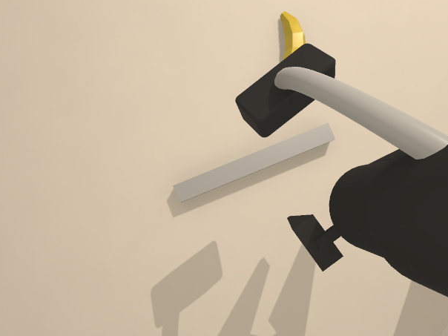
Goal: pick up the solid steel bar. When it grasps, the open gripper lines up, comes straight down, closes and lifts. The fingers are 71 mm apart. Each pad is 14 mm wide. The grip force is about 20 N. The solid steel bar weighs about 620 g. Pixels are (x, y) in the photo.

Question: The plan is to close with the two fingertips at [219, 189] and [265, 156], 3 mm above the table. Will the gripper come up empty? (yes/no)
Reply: yes
